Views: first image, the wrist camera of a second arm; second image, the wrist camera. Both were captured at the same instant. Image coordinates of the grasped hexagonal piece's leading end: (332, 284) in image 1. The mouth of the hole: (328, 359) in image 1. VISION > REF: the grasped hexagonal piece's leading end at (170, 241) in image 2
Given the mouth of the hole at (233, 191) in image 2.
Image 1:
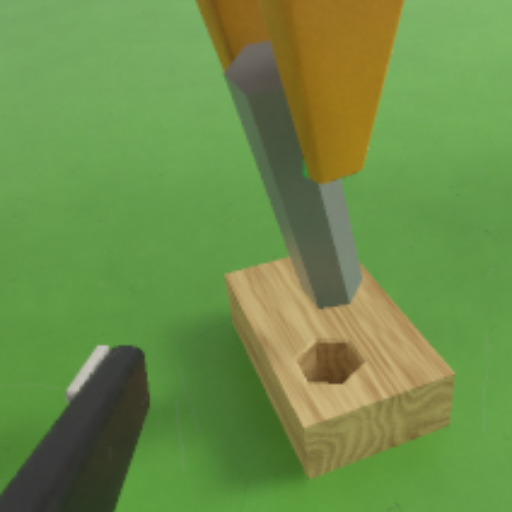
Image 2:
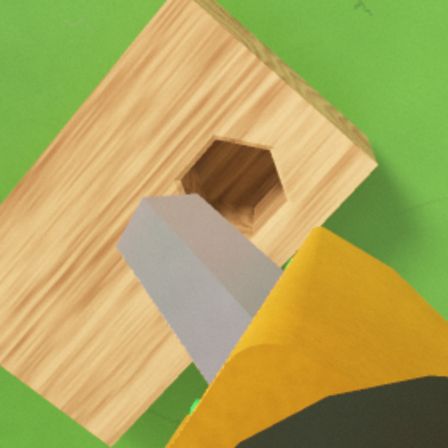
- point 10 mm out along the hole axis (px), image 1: (327, 336)
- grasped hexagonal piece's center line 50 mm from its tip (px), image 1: (299, 170)
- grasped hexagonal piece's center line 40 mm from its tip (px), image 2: (243, 326)
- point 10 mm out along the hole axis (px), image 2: (231, 207)
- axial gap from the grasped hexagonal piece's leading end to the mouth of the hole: 0.0220 m
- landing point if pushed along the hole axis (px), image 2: (182, 204)
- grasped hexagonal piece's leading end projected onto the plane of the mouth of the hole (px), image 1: (334, 338)

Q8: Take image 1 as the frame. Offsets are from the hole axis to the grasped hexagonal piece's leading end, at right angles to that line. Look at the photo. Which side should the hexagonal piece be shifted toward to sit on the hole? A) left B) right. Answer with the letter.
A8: A

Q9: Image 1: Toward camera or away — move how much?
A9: 10.2 mm toward the camera.

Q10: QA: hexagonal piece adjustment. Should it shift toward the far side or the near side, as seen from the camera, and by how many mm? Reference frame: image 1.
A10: Near side, 10.2 mm

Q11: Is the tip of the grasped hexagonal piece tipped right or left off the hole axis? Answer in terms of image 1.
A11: right

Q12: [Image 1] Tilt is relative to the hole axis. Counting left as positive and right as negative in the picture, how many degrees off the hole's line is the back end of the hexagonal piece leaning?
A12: 8°

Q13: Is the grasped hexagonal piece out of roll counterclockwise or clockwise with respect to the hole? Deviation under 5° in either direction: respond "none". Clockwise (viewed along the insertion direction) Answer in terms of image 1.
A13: counterclockwise

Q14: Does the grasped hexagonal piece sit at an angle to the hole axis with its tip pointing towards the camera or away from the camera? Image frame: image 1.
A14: away

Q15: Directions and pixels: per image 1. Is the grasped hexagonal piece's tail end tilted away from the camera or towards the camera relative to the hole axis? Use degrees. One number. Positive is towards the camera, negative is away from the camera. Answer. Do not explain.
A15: 19

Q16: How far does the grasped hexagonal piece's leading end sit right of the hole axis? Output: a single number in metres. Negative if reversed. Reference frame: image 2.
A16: -0.0092
